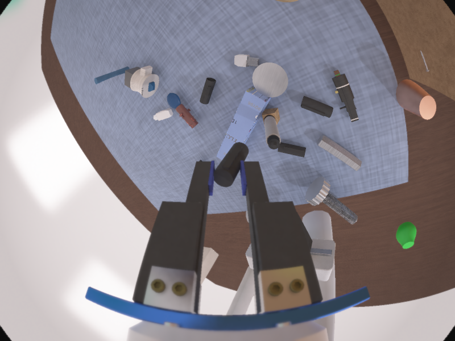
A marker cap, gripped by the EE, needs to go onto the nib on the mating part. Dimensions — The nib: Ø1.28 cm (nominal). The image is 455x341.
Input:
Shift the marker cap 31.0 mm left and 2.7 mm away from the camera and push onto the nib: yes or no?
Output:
No. That move goes the wrong way. Tilt the marker cap's rear end 11.3° right, pivoting on its leading end. Move the marker cap 31.0 mm right and 2.7 mm away from the camera. Then push it straight on.
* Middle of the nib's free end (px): (274, 146)
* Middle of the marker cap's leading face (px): (240, 149)
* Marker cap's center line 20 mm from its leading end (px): (233, 161)
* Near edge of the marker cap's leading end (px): (240, 142)
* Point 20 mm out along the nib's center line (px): (276, 157)
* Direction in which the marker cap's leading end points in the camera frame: [0.35, -0.56, 0.75]
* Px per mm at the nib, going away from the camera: 0.9
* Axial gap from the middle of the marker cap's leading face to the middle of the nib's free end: 12.7 mm
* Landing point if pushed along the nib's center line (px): (241, 143)
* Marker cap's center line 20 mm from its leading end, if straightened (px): (237, 162)
